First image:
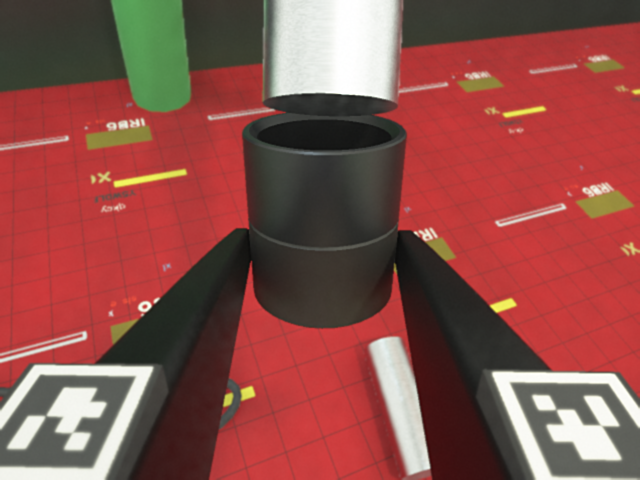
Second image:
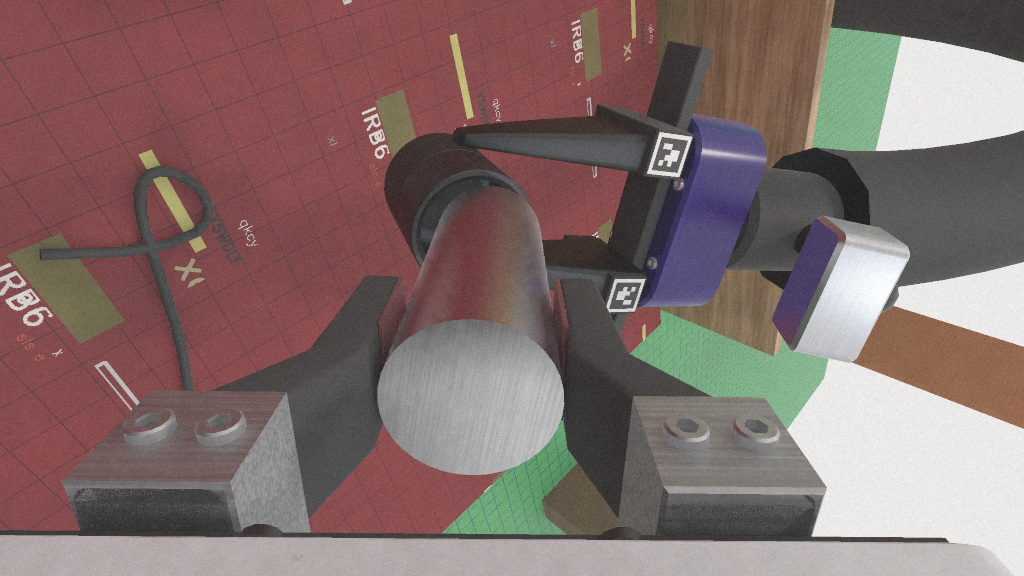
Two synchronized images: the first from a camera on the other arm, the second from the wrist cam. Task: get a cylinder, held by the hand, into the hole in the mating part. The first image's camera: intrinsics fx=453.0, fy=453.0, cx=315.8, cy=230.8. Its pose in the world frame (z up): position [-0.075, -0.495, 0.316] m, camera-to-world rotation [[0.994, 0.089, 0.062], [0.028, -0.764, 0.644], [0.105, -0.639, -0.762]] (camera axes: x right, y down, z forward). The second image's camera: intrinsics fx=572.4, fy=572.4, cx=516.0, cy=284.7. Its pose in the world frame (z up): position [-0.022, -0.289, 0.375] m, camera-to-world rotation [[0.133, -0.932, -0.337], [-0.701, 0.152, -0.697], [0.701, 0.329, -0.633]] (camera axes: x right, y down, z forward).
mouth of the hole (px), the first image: (324, 128)
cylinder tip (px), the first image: (330, 106)
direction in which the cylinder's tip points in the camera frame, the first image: [-0.03, 0.99, 0.10]
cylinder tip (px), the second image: (489, 236)
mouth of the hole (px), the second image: (474, 232)
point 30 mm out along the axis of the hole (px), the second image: (508, 275)
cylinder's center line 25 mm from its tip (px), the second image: (485, 267)
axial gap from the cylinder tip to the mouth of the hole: 5.8 mm
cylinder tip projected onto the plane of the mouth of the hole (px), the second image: (483, 229)
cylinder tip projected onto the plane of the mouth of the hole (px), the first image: (329, 131)

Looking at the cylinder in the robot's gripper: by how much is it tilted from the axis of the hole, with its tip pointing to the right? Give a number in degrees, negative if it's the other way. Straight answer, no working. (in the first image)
-1

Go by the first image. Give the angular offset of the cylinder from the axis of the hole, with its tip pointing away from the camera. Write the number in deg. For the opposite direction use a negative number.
-21

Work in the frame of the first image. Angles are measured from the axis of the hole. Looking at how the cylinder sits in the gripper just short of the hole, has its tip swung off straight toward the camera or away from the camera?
Its tip has swung 21° toward the camera.

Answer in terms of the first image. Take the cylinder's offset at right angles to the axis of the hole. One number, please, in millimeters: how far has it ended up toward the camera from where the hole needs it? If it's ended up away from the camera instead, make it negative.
+2.7 mm

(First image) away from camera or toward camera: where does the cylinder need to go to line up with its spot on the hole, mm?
away from camera, 2.7 mm
